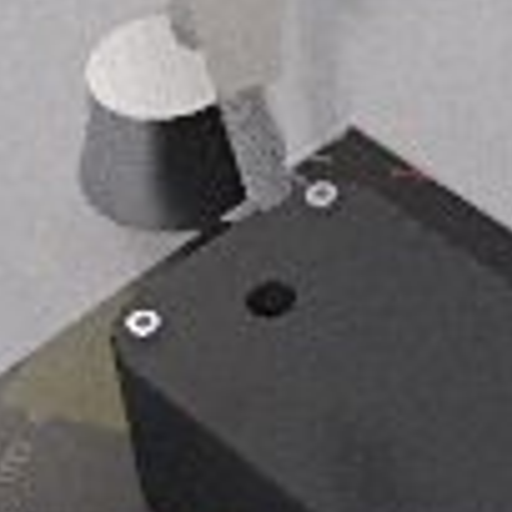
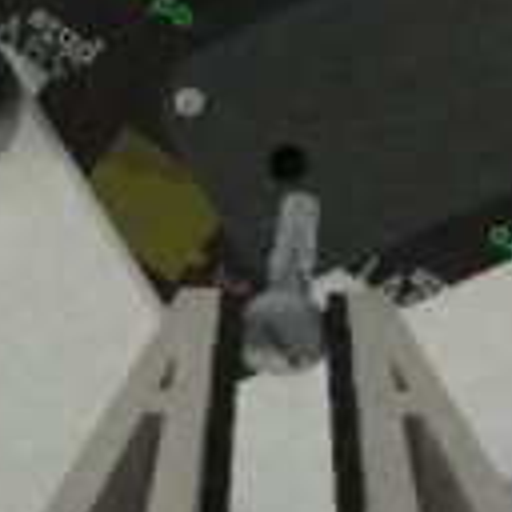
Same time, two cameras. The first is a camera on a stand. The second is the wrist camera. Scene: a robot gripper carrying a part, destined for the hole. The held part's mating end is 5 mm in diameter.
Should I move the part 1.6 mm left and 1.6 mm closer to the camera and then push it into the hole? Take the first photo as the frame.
No. That move goes the wrong way. Tilt the part's tail end 6.7 degrees right and 2.5 degrees closer to the camera, pivoting on its tip. Shift the part 1.6 mm left and 1.6 mm farther from the camera. Then push it straight in.
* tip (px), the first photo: (269, 193)
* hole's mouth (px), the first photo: (271, 299)
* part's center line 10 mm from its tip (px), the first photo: (249, 126)
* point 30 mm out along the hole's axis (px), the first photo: (242, 108)
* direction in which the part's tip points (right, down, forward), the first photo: [0.19, 0.78, 0.60]
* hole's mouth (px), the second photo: (287, 164)
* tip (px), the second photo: (299, 209)
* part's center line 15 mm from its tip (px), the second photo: (291, 274)
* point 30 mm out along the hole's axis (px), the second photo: (283, 260)
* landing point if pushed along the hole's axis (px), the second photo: (300, 155)
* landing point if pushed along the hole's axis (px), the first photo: (286, 307)
